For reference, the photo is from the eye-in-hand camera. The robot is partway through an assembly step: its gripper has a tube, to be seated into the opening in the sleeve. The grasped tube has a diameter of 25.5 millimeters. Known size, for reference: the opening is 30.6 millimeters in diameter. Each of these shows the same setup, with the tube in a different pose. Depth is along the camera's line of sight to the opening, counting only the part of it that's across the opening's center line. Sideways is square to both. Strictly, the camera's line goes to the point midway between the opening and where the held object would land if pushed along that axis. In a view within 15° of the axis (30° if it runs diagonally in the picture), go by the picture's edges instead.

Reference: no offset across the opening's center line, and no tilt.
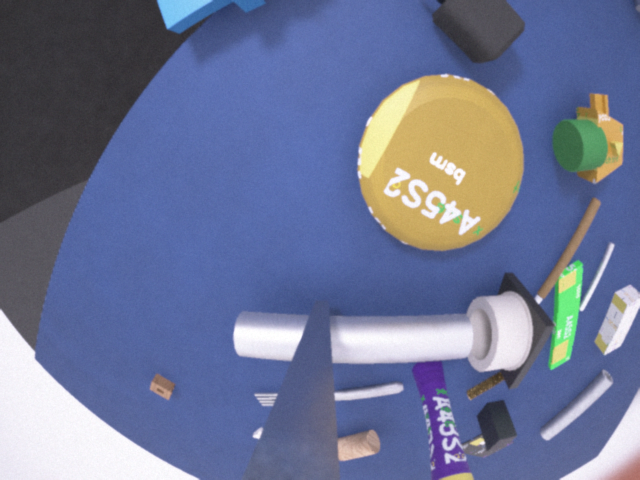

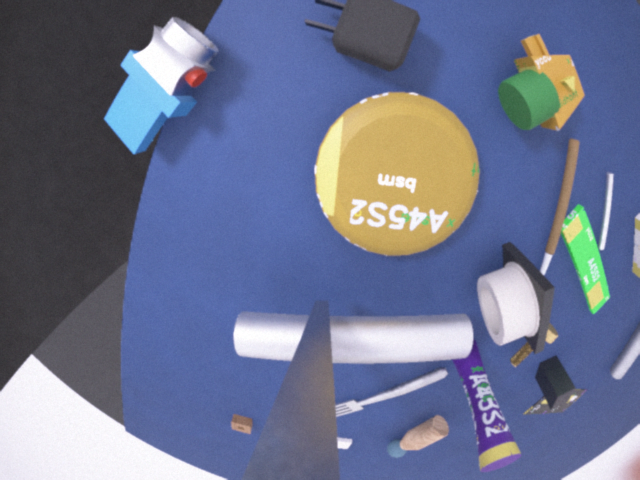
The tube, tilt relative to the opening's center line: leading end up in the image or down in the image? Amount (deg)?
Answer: down, 13 degrees

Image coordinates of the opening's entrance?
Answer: (490, 311)

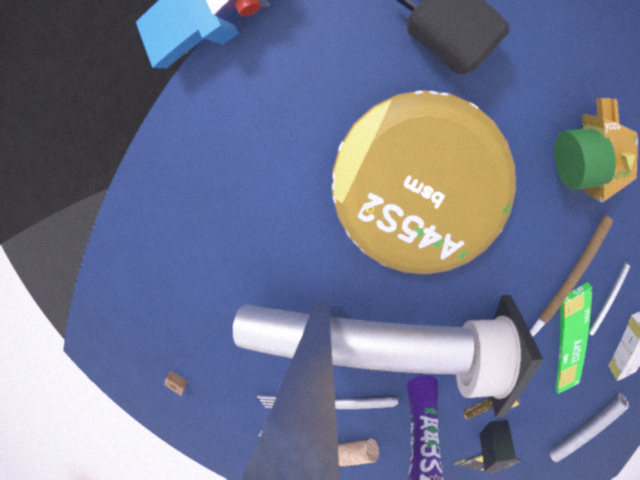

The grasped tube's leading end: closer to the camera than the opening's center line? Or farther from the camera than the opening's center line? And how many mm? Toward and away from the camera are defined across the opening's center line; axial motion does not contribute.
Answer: closer, 7 mm

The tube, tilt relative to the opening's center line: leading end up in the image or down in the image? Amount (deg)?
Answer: down, 3 degrees

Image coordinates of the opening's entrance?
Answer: (466, 359)

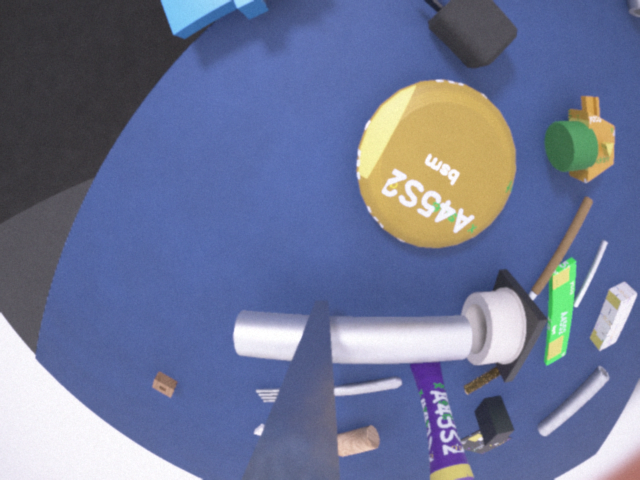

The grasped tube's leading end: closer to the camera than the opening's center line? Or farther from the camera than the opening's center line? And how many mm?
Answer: closer, 4 mm

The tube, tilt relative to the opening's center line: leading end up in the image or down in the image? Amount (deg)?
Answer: down, 1 degree

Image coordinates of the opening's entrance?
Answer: (474, 329)

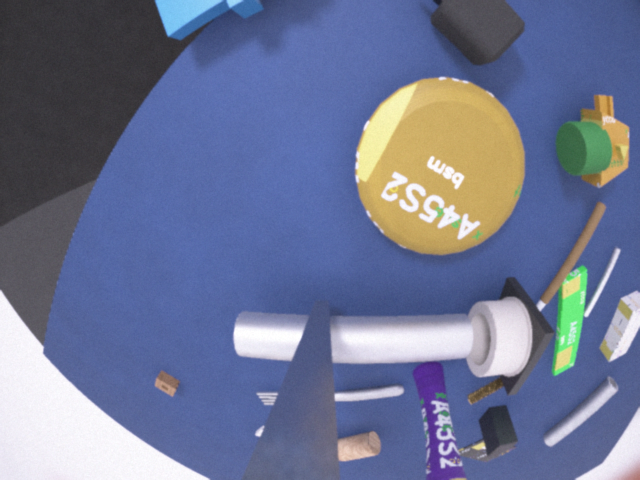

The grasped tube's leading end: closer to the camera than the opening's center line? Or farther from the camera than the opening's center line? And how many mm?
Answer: farther, 1 mm

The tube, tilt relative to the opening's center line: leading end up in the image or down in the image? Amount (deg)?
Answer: up, 1 degree

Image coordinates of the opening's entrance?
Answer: (478, 339)
